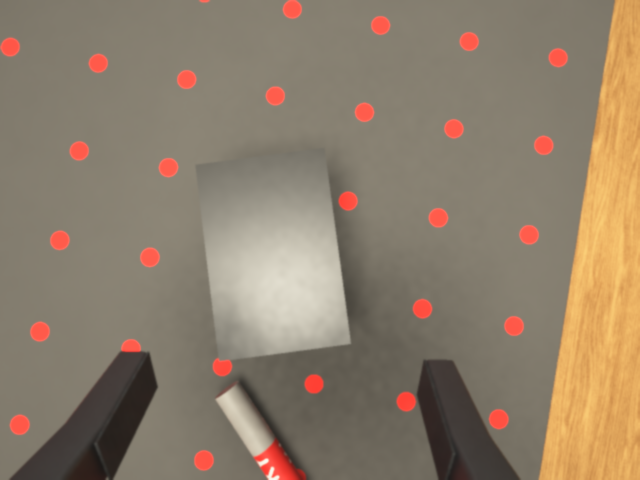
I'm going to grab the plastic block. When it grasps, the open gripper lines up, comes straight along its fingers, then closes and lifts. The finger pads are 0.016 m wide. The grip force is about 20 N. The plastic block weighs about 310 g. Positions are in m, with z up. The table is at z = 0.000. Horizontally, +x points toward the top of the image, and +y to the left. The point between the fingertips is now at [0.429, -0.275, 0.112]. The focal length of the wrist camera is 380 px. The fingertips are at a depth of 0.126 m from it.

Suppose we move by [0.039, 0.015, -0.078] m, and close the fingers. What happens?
It's held firmly, and lifts cleanly.

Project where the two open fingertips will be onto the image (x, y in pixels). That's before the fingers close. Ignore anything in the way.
[191, 254] and [354, 258]

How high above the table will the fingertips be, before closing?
0.035 m
